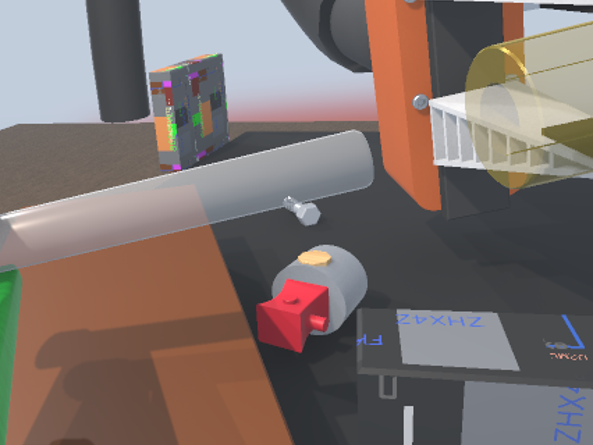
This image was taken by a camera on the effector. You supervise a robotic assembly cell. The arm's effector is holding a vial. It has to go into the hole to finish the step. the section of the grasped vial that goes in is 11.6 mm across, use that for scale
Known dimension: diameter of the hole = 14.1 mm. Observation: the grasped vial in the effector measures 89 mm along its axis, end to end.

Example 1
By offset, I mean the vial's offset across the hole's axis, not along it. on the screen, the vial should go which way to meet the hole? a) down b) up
b
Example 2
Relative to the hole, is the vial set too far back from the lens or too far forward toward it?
Too far back from the lens, 0.9 mm.
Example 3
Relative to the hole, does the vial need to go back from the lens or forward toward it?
Forward toward the lens, 0.9 mm.
